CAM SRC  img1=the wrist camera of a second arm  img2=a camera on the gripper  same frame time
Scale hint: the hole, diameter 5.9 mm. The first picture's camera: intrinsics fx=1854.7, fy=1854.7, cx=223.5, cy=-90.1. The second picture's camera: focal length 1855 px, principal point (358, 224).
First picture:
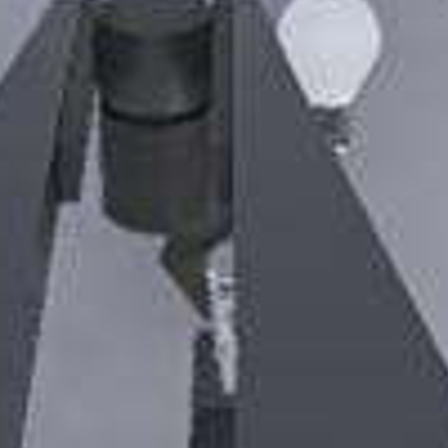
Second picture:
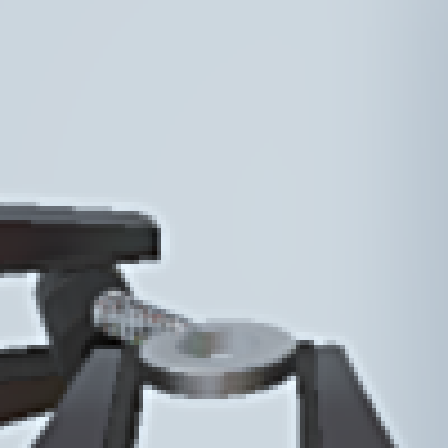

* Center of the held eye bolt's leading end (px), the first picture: (230, 261)
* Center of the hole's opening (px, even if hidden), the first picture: (157, 207)
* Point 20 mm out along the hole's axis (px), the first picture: (159, 369)
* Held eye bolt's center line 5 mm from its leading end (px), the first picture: (232, 289)
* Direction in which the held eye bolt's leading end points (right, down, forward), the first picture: [-0.04, -0.73, -0.68]
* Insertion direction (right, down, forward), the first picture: [0.00, -0.94, -0.34]
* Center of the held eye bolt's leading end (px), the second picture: (111, 310)
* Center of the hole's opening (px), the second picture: (106, 353)
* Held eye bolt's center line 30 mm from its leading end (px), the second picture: (263, 377)
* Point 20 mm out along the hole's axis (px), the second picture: (133, 418)
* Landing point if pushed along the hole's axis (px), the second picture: (103, 292)
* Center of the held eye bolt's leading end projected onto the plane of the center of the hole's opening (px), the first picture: (230, 207)
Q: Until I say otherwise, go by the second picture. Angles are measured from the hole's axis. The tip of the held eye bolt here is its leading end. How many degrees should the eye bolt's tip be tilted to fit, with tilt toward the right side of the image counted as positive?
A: 22°
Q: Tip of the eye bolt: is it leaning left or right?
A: Left.
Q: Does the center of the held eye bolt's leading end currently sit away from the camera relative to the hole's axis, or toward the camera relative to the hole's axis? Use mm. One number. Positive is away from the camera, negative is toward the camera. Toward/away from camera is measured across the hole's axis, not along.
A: -7.3
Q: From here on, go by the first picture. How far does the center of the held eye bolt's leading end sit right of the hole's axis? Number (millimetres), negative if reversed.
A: 7.7
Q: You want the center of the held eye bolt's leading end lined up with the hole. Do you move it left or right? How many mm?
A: Left, 7.7 mm
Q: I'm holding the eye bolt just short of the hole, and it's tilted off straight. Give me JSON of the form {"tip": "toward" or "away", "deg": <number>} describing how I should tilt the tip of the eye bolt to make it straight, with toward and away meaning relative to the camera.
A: {"tip": "away", "deg": 23}
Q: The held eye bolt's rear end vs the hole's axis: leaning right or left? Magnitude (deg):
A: Right, 3 deg
